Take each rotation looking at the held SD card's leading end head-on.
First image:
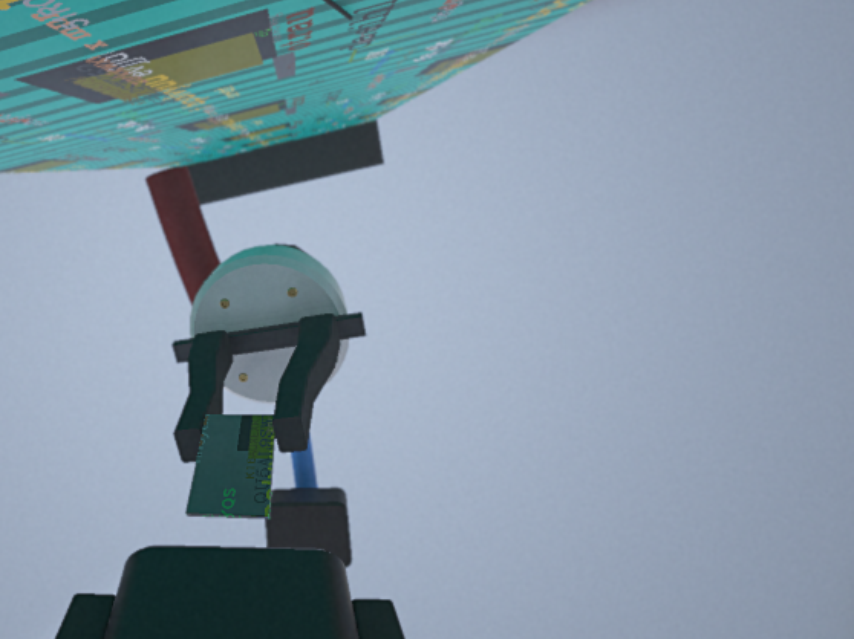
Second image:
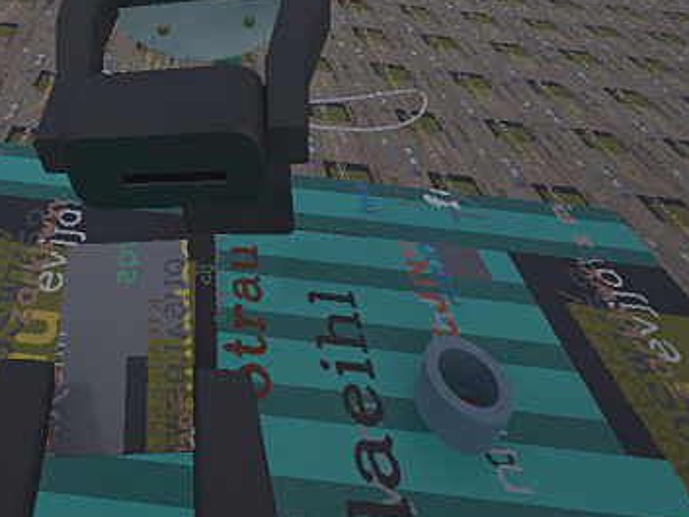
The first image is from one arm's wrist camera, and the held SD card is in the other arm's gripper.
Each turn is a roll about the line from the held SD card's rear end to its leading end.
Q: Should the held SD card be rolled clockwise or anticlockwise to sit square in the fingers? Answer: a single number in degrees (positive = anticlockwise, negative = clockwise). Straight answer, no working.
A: 7

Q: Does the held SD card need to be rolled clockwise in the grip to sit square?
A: no
